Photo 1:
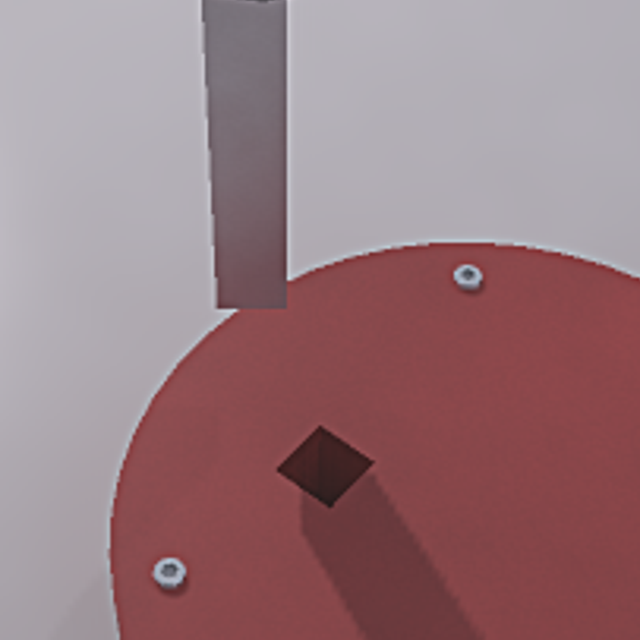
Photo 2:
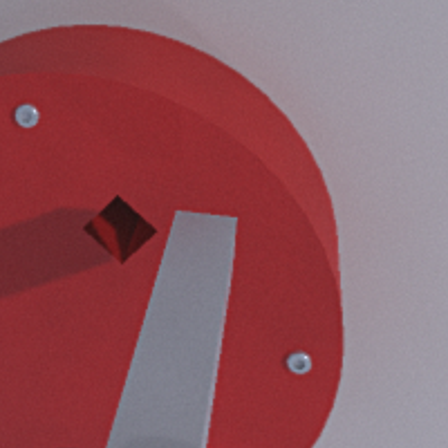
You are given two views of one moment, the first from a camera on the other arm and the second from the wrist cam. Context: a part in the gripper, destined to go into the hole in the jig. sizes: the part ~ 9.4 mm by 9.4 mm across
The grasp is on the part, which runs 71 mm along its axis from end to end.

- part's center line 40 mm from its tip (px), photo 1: (247, 61)
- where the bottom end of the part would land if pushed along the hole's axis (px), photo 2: (215, 189)
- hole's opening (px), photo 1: (324, 465)
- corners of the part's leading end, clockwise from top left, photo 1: (218, 255), (286, 256), (286, 308), (216, 308)
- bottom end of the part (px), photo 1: (252, 282)
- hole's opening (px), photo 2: (119, 229)
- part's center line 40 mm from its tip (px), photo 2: (171, 394)
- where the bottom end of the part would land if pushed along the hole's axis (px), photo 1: (254, 370)
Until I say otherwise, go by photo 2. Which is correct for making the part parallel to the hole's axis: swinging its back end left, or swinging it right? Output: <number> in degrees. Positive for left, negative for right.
0
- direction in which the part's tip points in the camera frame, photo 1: [-0.03, 0.63, 0.78]
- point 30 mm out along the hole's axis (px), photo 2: (84, 316)
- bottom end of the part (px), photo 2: (204, 241)
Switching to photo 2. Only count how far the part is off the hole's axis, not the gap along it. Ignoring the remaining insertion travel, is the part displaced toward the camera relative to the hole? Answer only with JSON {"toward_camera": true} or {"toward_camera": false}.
{"toward_camera": true}
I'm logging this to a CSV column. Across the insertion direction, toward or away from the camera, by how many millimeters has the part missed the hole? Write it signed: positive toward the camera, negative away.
14
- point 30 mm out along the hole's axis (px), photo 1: (329, 331)
